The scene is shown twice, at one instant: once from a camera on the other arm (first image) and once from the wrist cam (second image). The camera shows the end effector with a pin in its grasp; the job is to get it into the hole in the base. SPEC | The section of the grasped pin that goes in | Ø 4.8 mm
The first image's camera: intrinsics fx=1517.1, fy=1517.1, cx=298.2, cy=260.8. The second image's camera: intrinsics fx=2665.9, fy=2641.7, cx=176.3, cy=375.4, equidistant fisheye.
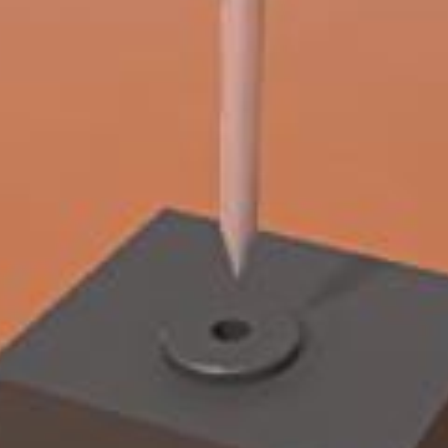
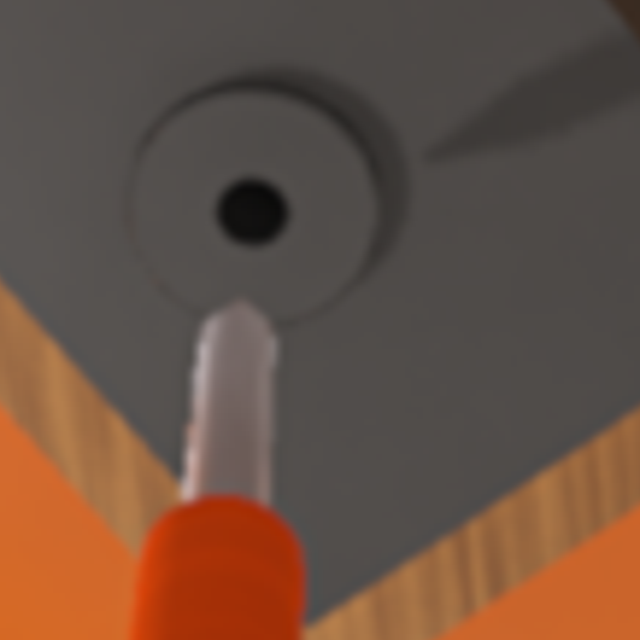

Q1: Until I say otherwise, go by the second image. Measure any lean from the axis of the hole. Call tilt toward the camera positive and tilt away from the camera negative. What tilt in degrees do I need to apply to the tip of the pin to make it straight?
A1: +2°
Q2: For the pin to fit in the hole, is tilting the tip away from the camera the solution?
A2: No
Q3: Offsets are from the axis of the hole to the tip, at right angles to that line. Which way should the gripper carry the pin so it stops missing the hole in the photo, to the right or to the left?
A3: It should carry it to the left.
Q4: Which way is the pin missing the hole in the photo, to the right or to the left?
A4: It's missing it to the right.
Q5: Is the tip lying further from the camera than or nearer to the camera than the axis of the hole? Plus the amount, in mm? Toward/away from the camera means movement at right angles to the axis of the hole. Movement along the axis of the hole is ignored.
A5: 2.9 mm further
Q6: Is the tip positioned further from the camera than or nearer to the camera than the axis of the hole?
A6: Further
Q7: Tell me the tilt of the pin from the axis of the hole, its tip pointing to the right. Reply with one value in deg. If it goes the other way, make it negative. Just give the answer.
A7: -3
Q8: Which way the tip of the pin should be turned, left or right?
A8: It should be turned to the right.
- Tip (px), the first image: [238, 275]
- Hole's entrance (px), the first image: [230, 330]
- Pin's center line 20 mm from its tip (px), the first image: [241, 127]
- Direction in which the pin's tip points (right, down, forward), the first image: [-0.04, 0.88, 0.48]
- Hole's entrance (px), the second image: [252, 212]
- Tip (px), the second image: [241, 303]
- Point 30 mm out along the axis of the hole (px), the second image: [212, 381]
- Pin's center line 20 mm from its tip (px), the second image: [232, 420]
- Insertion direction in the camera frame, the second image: [0.11, -0.40, 0.91]
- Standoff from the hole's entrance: 10.0 mm
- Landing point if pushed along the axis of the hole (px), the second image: [253, 251]
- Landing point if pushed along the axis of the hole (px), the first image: [240, 341]
